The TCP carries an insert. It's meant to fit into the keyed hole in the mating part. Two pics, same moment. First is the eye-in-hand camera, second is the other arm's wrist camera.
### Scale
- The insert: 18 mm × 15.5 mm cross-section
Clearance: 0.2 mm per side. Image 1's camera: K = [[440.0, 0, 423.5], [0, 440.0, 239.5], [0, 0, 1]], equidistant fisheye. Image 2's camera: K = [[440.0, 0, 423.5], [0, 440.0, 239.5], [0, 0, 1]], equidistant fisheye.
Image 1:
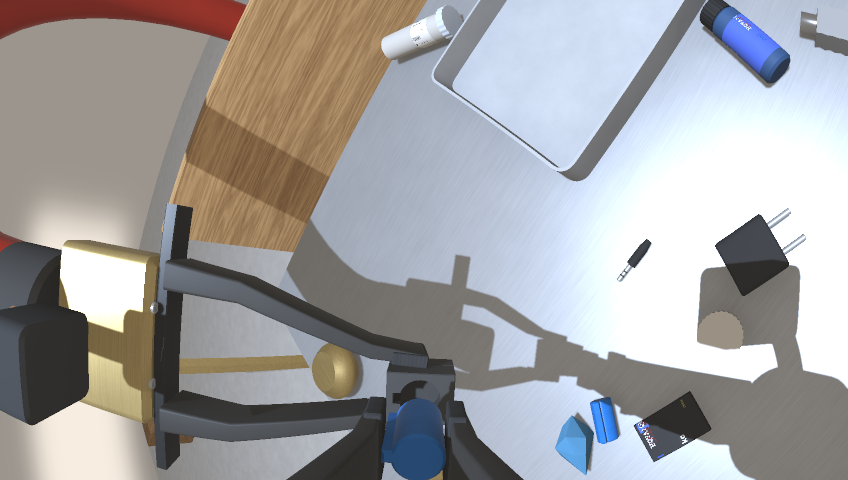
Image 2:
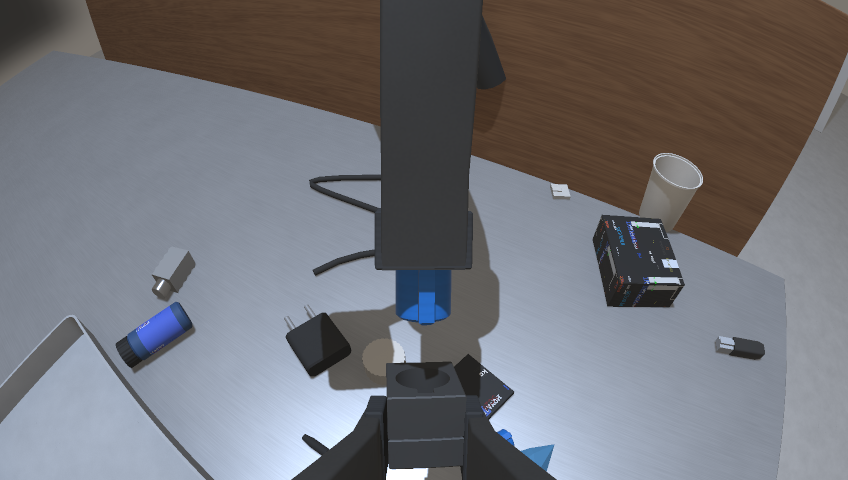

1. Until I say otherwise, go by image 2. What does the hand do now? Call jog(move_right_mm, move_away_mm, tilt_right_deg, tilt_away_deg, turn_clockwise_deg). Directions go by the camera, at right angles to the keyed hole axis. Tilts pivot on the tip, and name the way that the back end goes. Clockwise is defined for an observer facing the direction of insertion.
jog(0.0, 0.0, 0, 0, 0)
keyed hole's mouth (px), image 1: (419, 399)
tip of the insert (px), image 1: (419, 418)
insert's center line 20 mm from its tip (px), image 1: (418, 443)
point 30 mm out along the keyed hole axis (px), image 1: (418, 431)
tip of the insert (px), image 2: (423, 315)
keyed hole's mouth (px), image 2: (422, 377)
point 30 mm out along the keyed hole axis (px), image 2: (423, 277)
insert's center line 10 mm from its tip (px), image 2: (423, 280)
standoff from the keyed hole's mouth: 19.0 mm
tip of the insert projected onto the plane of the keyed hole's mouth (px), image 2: (422, 377)
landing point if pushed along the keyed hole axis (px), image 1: (419, 399)
